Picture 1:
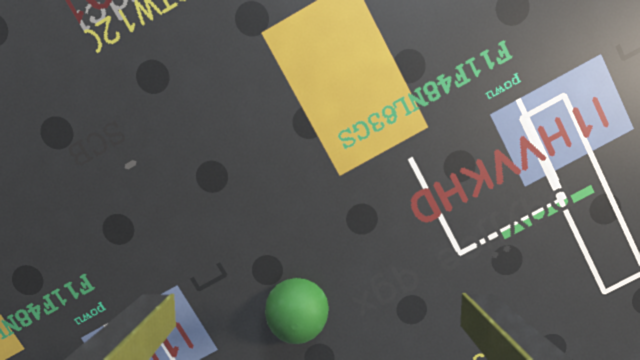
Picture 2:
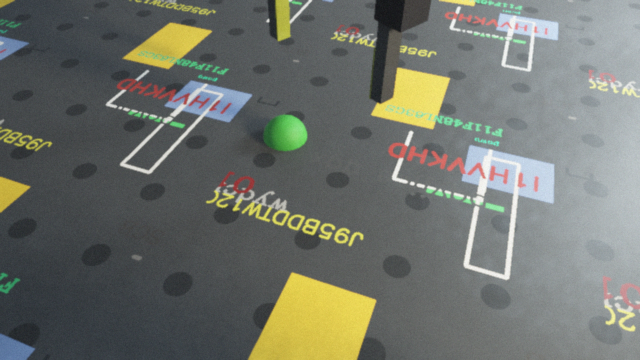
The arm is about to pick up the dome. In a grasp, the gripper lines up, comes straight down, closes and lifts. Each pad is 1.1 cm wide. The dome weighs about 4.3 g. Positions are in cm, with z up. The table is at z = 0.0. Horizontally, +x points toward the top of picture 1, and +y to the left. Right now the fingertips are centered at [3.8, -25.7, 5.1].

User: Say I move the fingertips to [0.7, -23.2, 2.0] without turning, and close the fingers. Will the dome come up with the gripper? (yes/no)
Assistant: no

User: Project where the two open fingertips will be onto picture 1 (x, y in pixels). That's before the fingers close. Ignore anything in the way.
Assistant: [151, 342] and [361, 341]
